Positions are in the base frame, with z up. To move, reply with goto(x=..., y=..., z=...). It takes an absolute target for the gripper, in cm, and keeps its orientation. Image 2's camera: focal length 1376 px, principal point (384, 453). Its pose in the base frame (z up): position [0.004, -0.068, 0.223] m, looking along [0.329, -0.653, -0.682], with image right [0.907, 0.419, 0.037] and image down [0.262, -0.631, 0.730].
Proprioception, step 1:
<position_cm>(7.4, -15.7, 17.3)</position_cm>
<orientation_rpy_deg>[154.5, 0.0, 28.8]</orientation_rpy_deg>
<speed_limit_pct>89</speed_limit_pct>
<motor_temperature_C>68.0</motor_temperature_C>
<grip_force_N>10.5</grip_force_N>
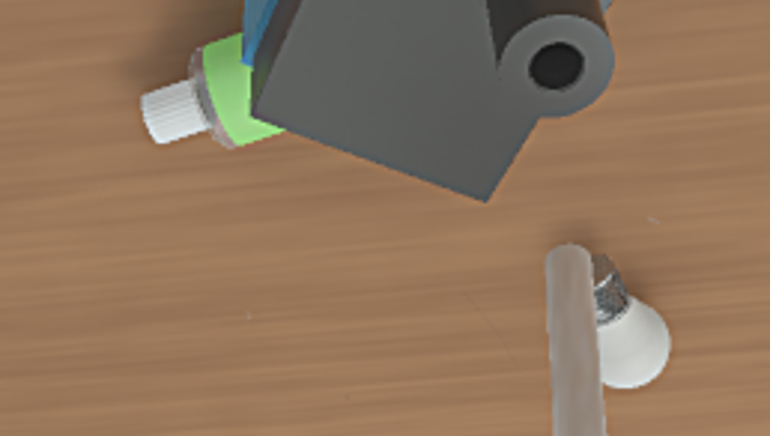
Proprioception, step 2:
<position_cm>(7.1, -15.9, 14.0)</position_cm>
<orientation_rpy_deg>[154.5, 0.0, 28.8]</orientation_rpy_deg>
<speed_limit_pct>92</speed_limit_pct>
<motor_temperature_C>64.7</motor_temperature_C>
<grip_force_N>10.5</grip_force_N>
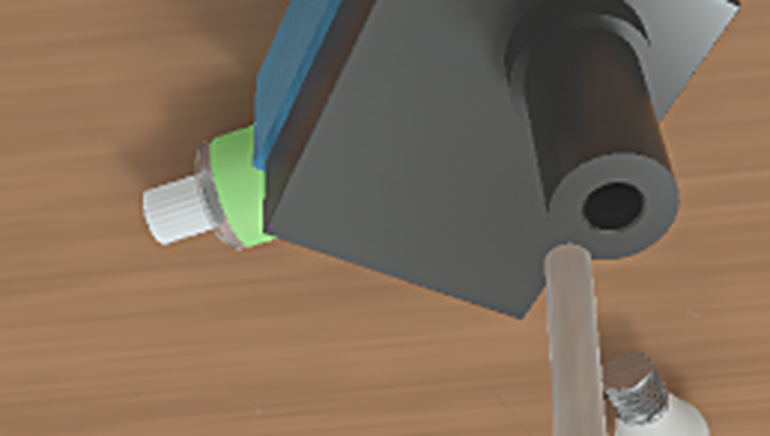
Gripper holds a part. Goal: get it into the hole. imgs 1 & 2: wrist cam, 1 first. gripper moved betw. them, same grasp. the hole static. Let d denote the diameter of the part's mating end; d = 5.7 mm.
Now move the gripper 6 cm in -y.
goto(x=7.1, y=-21.9, z=14.0)
